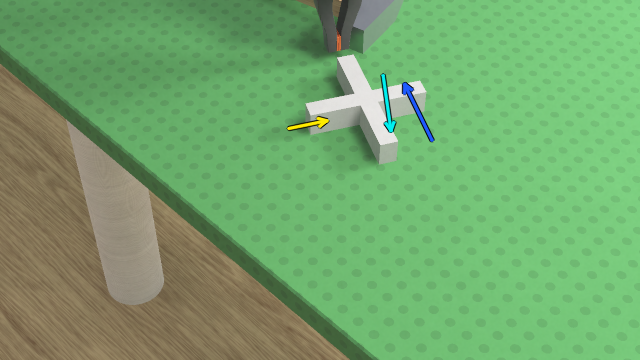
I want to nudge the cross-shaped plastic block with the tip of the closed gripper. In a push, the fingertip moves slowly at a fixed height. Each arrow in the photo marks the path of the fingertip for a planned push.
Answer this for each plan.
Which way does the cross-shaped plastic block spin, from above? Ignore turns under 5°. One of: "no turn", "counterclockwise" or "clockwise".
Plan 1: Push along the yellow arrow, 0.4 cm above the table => no turn
